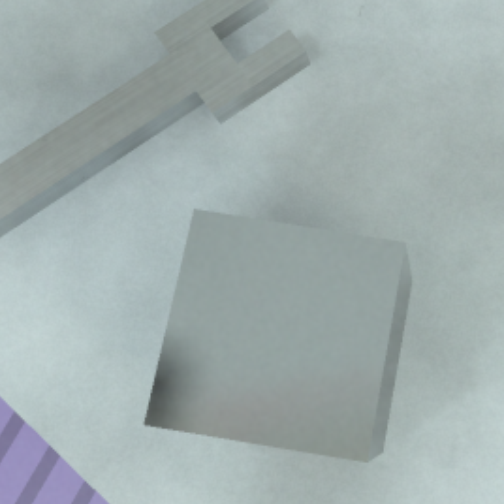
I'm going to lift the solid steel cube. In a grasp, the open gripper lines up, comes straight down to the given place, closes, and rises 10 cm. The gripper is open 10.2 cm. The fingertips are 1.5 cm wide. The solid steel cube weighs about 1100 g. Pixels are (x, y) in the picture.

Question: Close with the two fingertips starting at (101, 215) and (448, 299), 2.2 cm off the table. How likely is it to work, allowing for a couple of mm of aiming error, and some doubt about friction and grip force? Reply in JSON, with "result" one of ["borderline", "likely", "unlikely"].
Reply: {"result": "borderline"}
